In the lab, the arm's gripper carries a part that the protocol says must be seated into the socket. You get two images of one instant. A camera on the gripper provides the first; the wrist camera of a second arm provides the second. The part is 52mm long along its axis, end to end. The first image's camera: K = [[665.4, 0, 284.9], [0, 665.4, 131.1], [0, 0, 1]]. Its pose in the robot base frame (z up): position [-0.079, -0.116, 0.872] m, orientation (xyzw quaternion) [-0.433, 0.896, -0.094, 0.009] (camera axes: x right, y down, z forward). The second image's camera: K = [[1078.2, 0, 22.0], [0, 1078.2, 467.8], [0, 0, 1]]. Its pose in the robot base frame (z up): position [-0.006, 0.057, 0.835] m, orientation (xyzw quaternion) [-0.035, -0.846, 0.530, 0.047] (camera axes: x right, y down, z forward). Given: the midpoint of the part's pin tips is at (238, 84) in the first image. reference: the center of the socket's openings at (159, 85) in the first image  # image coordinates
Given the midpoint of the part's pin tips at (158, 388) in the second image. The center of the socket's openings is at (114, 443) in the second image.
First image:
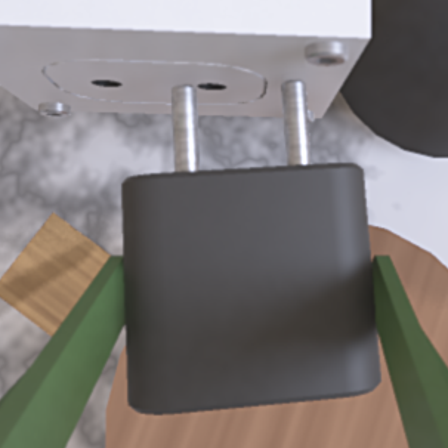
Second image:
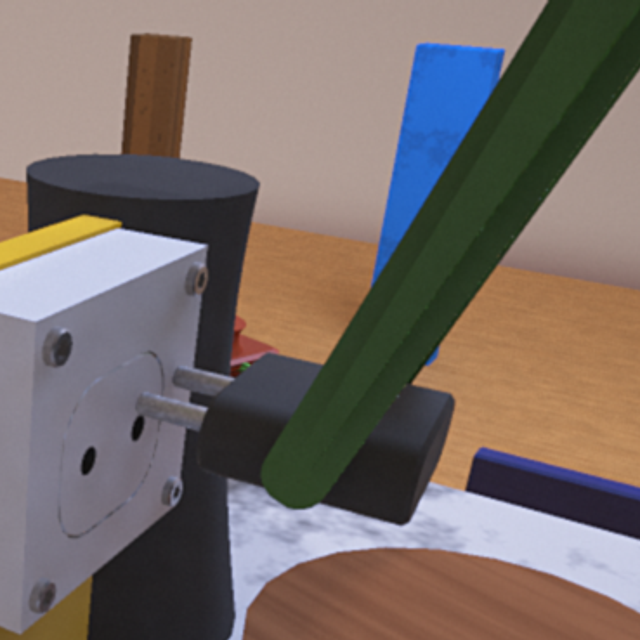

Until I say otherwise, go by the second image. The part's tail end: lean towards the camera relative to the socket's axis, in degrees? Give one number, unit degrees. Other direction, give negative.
-5

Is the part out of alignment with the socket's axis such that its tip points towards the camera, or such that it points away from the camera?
Towards

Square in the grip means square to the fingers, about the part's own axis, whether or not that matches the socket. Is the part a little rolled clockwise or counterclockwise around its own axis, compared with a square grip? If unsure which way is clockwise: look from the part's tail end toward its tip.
Clockwise

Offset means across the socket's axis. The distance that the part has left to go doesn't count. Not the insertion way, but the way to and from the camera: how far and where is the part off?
10 mm too far from the camera

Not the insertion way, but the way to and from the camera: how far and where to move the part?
10 mm closer to the camera

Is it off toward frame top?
Yes

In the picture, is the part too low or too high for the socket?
It's too high in the picture.

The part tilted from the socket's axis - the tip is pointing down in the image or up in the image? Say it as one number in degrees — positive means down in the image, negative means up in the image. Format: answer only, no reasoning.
+1
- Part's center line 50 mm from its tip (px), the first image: (256, 385)
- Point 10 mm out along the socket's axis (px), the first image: (156, 139)
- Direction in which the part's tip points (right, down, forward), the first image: [-0.07, -0.99, 0.15]
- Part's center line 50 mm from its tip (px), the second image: (423, 455)
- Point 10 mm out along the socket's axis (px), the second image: (162, 458)
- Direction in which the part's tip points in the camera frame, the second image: [-0.88, -0.26, 0.40]
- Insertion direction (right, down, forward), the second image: [-0.83, -0.27, 0.48]
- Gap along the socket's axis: 1 mm
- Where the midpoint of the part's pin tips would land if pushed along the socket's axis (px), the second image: (153, 387)
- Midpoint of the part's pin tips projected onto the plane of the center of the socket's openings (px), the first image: (239, 78)

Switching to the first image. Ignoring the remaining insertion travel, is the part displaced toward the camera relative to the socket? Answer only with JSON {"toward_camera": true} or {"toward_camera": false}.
{"toward_camera": true}

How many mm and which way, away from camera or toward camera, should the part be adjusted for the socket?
8 mm away from the camera.

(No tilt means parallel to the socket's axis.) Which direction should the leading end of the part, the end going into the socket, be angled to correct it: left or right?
right

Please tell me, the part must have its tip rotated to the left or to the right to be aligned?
To the right.
